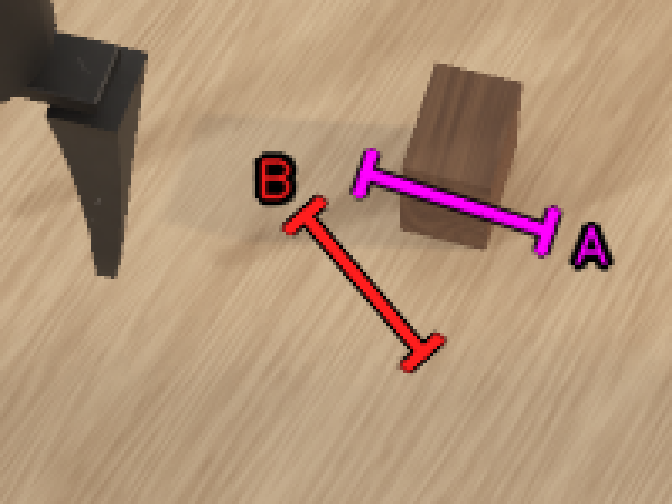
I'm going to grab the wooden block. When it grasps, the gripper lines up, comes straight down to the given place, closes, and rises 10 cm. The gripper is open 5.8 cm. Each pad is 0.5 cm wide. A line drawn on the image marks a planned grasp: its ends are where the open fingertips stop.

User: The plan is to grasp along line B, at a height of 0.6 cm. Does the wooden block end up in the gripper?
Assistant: No
